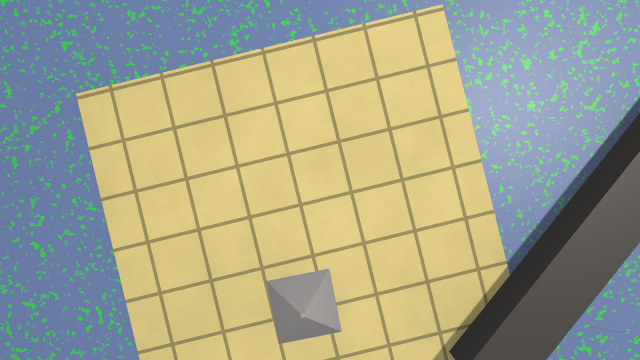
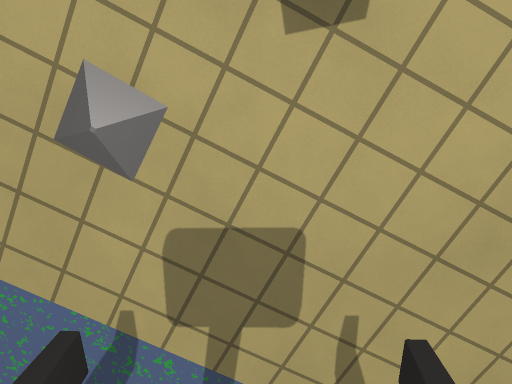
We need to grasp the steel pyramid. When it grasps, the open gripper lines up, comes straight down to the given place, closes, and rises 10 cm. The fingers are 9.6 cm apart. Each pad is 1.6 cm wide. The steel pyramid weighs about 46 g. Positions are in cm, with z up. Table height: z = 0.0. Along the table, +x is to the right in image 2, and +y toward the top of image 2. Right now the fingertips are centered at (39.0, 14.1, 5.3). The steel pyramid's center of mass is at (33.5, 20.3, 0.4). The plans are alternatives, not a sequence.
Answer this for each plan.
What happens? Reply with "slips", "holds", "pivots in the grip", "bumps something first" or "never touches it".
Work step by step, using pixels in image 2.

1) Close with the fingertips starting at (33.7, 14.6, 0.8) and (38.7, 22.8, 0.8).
Open fingertips: (123, 261) and (237, 52)
Their height above the table: 0.8 cm
Way in: clear.
Between the pads: nothing. They close 1.5 cm to the side of it.
Answer: never touches it

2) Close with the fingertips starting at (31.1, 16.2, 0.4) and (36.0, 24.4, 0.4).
Open fingertips: (61, 222) and (159, 3)
Their height above the table: 0.4 cm
Way in: clear.
The fingers overlap it by 1.0 cm from their tips.
They meet a corner or a slope.
That's too steep for friction to hold.
Answer: slips
